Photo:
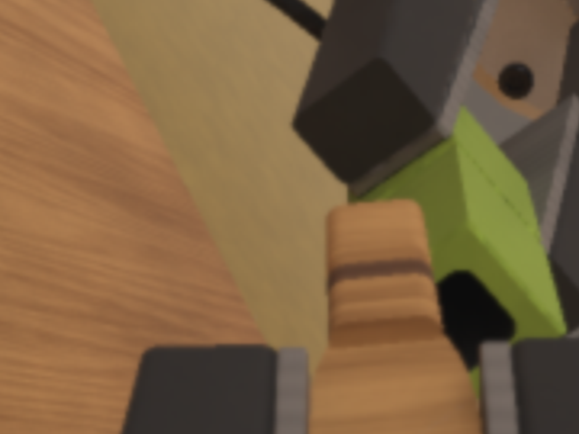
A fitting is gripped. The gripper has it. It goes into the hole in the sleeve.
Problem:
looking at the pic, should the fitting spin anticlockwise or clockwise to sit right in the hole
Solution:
anticlockwise
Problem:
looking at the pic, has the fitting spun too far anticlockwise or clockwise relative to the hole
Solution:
clockwise
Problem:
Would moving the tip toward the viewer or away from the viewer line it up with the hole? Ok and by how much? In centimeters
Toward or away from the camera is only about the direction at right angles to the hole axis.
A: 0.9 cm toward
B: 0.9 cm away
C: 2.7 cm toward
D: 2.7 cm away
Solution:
B
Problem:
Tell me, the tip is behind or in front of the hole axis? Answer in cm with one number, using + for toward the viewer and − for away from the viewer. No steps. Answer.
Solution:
0.9
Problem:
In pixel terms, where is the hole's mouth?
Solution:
[456, 325]
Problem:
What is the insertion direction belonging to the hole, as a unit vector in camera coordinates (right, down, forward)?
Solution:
[-0.06, -0.49, 0.87]
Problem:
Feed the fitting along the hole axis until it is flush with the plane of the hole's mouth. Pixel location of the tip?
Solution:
[376, 224]
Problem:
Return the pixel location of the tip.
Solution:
[377, 246]
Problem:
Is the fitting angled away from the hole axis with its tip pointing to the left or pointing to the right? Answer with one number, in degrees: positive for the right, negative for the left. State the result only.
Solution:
-1.4
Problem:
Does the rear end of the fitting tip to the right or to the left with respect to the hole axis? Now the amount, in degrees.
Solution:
1.4° right
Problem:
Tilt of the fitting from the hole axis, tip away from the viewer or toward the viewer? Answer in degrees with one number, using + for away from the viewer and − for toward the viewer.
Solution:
-0.7
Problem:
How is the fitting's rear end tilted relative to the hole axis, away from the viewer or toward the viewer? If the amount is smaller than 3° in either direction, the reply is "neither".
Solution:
neither
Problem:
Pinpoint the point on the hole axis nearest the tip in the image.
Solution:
[459, 349]
